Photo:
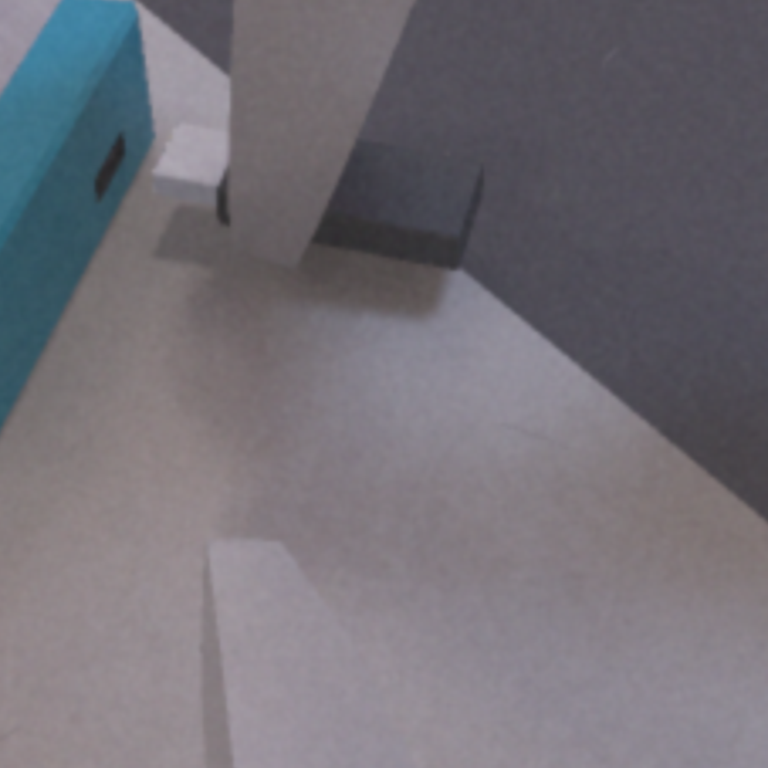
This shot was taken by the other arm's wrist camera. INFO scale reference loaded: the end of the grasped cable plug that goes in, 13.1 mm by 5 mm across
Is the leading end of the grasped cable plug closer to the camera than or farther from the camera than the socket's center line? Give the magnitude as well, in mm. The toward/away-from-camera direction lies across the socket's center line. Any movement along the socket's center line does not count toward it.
Closer, 1.9 mm
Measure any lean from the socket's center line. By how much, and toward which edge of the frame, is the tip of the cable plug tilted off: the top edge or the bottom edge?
2° toward the top edge
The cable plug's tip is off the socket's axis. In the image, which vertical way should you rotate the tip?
Down
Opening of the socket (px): (110, 166)
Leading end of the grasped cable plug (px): (166, 158)
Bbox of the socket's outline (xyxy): [93, 127, 126, 206]
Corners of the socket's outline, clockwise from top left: (122, 127), (126, 153), (97, 206), (93, 180)
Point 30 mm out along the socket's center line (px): (288, 192)
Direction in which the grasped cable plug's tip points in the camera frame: [-0.94, -0.14, 0.32]
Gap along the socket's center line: 9.9 mm
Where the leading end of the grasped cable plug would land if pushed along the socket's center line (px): (108, 149)
